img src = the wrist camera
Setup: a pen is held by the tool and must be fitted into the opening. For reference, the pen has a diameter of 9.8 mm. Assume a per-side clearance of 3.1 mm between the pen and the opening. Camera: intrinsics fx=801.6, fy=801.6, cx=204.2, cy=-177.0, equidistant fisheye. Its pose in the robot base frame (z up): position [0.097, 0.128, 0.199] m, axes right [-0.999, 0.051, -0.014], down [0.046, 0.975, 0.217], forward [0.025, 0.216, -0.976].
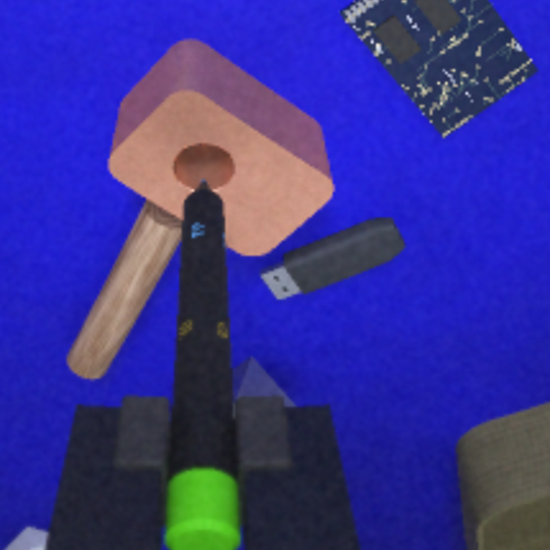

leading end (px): [203, 181]
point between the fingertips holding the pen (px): [202, 429]
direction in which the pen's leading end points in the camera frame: [0.00, 0.00, 1.00]
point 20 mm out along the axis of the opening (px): [202, 217]
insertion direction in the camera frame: [0.01, -0.22, 0.98]
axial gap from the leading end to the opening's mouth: 3.1 mm
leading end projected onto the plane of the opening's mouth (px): [203, 173]
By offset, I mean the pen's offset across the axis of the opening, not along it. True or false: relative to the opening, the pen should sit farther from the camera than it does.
False
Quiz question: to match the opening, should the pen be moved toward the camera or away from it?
Toward it
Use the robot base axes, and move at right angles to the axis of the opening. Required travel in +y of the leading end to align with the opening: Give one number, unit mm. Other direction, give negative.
-1.7
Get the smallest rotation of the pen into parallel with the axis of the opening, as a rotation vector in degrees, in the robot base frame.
[-12, 1, 0]
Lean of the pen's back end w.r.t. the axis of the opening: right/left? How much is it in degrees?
1° right
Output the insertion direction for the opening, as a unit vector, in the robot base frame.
[0.00, 0.00, -1.00]
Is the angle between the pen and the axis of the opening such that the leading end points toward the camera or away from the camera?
away
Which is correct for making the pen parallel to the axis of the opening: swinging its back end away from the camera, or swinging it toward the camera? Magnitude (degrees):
13° away
